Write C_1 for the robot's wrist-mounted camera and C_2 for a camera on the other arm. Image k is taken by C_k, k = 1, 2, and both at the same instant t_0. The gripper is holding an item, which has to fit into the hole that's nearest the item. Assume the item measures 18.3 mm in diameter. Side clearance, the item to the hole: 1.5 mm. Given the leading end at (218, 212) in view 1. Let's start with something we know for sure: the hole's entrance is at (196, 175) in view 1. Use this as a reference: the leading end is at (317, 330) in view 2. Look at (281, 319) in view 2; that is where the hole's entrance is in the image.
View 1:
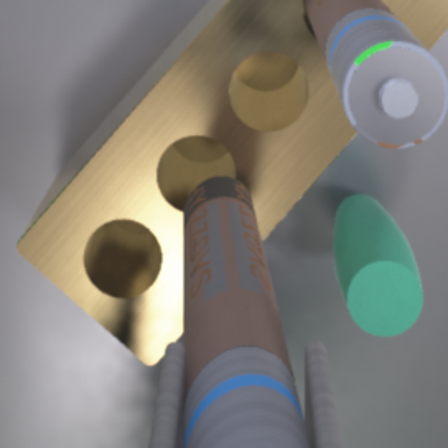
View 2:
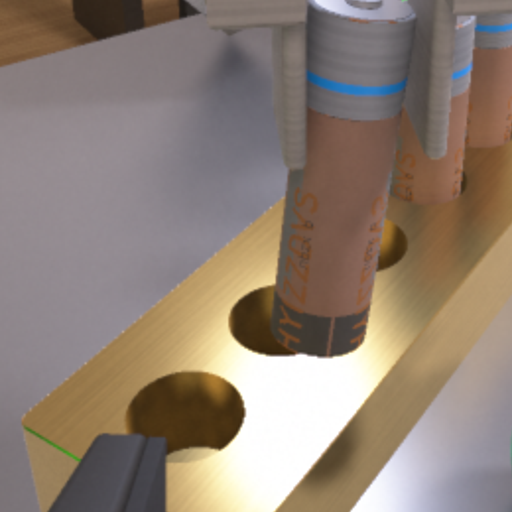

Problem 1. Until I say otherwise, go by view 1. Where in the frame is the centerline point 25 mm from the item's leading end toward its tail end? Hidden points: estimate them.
(227, 292)
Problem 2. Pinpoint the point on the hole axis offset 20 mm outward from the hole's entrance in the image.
(186, 237)
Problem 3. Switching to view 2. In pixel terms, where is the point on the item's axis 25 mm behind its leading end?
(333, 215)
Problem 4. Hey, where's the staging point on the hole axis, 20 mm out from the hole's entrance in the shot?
(280, 238)
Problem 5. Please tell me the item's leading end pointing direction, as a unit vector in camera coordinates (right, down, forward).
[-0.12, 0.91, 0.39]
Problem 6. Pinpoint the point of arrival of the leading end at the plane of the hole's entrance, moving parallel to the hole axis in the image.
(317, 342)
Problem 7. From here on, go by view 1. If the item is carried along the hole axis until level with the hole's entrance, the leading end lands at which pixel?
(219, 203)
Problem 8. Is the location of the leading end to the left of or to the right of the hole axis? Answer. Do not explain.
right
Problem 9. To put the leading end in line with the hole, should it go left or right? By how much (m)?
left, 0.0070 m
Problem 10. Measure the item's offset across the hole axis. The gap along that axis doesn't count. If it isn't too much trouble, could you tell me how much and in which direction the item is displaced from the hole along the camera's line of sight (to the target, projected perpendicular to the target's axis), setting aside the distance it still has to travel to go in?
6.8 mm away from the camera
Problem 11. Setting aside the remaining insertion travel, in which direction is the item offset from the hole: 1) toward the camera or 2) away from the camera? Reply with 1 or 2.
2
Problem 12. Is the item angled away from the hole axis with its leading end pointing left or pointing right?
left
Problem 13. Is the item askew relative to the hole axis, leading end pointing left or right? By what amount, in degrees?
left, 7°
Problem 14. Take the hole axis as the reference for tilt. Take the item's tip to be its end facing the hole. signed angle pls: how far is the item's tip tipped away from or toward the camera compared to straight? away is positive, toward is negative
+8°
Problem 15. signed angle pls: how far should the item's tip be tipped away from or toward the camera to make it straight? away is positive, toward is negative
-8°
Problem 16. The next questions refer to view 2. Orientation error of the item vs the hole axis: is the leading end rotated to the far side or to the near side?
near side
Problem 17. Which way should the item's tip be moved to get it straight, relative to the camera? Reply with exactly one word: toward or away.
away
